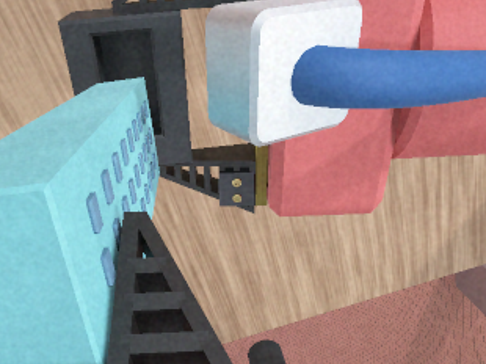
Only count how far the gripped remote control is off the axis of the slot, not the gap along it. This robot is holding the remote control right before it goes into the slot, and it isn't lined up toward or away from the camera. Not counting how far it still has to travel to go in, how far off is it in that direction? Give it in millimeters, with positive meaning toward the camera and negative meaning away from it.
-8.1 mm

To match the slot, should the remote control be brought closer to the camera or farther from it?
Closer

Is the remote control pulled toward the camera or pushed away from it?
pushed

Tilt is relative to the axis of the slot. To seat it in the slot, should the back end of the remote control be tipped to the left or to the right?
right

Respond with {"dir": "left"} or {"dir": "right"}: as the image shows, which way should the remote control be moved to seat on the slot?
{"dir": "left"}

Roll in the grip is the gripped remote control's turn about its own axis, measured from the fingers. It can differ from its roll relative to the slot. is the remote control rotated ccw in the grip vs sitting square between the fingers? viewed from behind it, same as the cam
yes

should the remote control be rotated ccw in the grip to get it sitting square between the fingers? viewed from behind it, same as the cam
no

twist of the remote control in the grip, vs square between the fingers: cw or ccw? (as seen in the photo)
ccw

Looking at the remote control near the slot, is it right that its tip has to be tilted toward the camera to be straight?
Yes

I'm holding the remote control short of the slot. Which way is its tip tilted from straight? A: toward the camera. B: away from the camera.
B

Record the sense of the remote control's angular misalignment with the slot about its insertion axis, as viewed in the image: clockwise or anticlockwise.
anticlockwise

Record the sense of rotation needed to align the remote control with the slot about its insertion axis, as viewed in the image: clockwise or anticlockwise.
clockwise
